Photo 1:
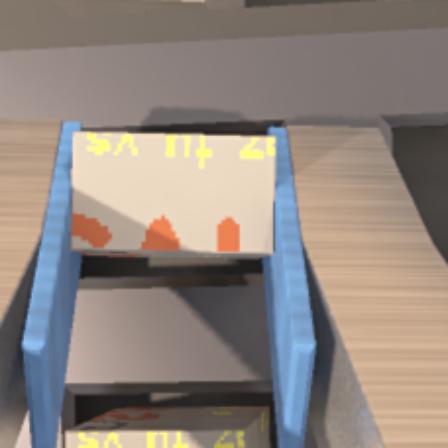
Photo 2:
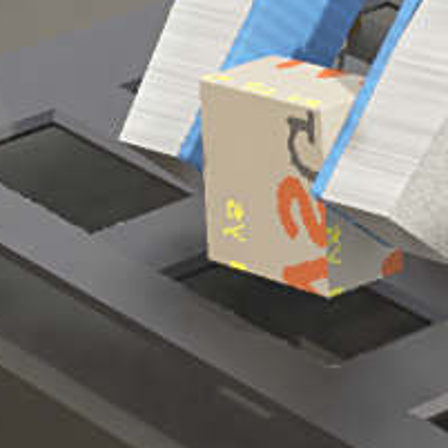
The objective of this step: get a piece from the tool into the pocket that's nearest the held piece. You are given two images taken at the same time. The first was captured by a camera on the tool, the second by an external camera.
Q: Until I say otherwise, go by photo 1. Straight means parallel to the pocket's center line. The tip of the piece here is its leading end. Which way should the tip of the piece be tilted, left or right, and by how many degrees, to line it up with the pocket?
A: Right, 11.5 degrees

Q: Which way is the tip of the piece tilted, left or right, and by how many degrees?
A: Left, 11.5 degrees

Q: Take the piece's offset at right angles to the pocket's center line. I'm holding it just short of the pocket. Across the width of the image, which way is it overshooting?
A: To the right.

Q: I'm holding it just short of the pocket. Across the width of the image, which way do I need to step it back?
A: To the left.

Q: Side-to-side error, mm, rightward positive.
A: 0.8 mm

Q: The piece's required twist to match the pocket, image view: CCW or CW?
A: CCW

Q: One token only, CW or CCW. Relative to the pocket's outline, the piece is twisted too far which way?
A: CW

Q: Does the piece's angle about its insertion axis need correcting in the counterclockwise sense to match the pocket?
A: Yes.
